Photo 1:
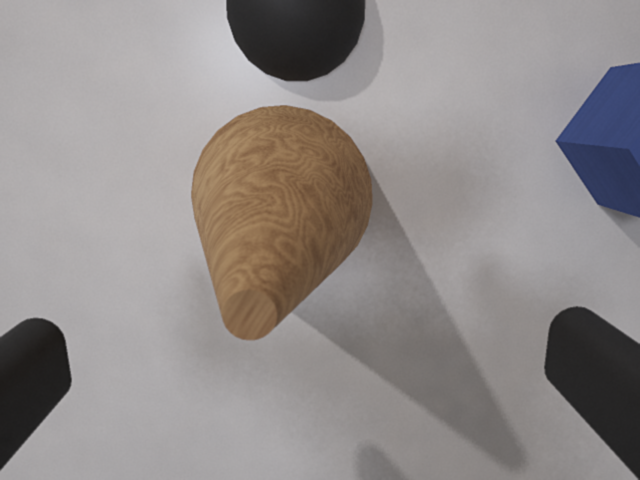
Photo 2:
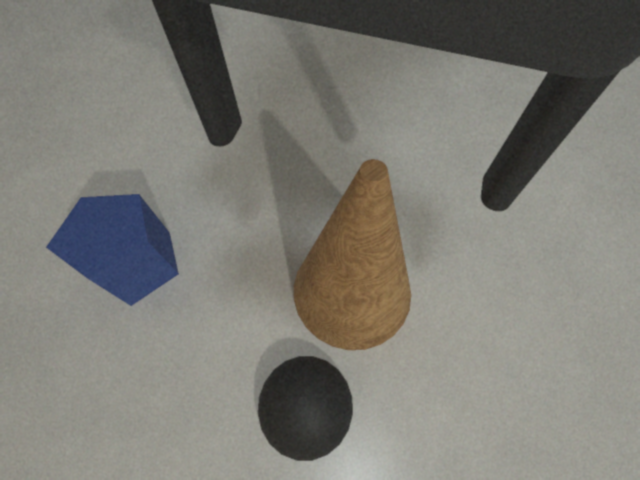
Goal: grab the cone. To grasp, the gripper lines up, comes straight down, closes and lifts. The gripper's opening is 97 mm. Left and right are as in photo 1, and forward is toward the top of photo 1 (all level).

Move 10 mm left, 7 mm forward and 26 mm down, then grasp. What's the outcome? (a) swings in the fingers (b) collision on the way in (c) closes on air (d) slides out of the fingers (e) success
e

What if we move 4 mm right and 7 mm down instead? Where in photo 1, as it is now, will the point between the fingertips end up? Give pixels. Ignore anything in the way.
(326, 336)

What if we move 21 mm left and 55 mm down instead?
(241, 269)

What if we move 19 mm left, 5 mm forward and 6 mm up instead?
(206, 346)
